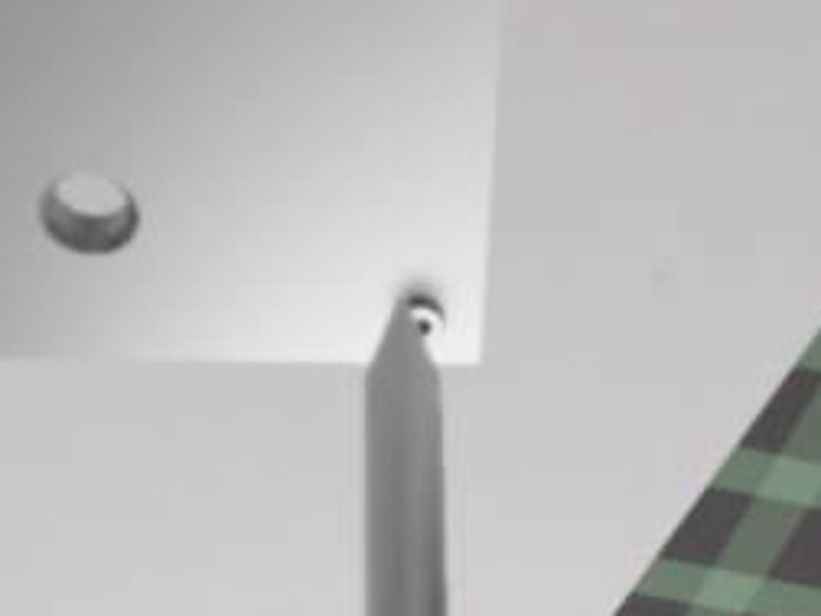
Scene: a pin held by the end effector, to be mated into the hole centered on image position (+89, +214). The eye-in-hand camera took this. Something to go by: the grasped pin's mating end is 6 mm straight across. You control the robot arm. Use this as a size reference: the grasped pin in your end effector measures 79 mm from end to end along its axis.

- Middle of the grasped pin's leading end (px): (401, 302)
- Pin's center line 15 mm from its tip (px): (403, 439)
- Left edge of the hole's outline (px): (49, 211)
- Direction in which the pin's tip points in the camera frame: [0.00, -0.83, 0.55]
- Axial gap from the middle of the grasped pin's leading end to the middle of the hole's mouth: 17.3 mm
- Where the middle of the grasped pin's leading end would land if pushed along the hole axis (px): (401, 158)
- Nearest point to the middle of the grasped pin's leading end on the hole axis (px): (71, 357)
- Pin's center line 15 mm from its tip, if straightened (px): (400, 439)
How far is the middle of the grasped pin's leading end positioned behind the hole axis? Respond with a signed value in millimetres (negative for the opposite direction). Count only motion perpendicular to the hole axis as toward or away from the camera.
-8.6
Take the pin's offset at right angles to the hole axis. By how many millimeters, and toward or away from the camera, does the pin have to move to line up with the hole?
8.6 mm away from the camera.
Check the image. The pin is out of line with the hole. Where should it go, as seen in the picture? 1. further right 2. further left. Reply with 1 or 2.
2
